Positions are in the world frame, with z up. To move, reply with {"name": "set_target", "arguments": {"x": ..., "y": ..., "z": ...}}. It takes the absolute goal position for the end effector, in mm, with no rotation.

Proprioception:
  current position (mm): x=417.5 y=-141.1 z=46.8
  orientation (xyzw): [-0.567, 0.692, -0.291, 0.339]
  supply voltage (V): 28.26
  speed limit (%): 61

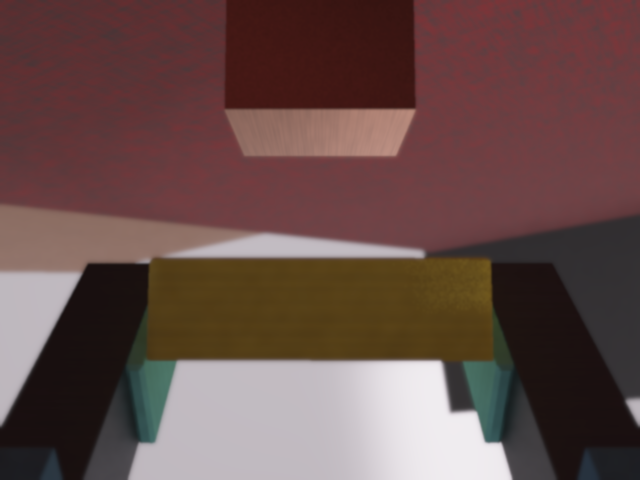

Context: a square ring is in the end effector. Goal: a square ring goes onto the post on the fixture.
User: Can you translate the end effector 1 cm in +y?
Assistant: {"name": "set_target", "arguments": {"x": 417.5, "y": -131.1, "z": 46.8}}
